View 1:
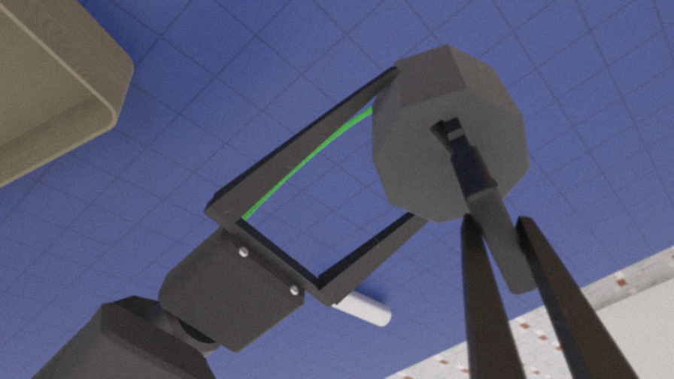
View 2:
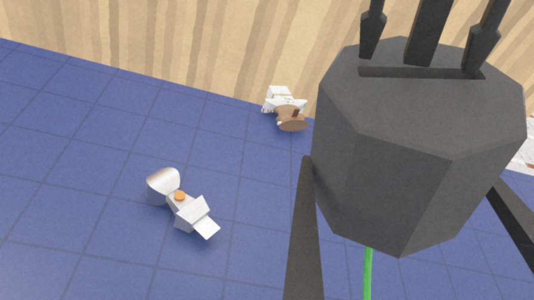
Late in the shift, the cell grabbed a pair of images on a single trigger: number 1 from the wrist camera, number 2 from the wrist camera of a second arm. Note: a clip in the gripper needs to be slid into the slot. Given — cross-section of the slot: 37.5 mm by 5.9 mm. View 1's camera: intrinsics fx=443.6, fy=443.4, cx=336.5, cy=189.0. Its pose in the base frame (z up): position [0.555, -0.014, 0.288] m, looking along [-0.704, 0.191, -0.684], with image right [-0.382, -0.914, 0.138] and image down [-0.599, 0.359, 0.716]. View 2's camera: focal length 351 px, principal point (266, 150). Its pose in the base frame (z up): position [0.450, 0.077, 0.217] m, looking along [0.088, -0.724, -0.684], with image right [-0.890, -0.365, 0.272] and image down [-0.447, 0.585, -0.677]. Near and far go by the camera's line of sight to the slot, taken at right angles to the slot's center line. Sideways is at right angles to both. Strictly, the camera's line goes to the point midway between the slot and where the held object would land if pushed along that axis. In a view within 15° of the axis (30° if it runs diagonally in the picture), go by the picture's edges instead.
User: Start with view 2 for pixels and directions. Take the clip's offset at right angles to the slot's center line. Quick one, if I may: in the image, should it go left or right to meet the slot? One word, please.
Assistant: right

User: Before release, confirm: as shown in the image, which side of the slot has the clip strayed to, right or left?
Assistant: Left

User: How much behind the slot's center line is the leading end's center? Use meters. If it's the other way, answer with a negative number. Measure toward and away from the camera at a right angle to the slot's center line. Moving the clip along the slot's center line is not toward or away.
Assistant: +0.0006

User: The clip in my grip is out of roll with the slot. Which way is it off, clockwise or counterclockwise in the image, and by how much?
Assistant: Clockwise, by 13°.

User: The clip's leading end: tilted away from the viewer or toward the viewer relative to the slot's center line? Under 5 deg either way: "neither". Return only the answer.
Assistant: neither

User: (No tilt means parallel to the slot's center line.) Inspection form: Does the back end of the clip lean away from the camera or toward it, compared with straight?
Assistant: The back end leans 3° away from the camera.

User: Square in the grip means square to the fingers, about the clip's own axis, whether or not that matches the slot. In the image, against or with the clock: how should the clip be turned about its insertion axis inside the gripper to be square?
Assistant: with the clock
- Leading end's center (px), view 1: (466, 156)
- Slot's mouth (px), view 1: (464, 158)
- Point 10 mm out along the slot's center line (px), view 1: (469, 172)
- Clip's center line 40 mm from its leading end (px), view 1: (496, 226)
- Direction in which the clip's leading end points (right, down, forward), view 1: [0.03, -0.57, 0.82]
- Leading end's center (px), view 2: (415, 62)
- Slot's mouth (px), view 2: (420, 72)
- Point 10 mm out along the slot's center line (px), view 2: (431, 42)
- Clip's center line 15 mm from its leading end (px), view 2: (432, 12)
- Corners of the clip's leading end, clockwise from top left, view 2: (360, 50), (473, 66), (476, 75), (358, 58)
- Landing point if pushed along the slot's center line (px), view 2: (412, 70)
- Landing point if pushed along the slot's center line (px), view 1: (465, 152)

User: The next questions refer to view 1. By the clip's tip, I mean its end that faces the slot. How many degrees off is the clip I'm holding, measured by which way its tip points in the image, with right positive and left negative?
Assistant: -2°

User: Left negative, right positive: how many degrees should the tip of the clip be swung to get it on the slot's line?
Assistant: 2°
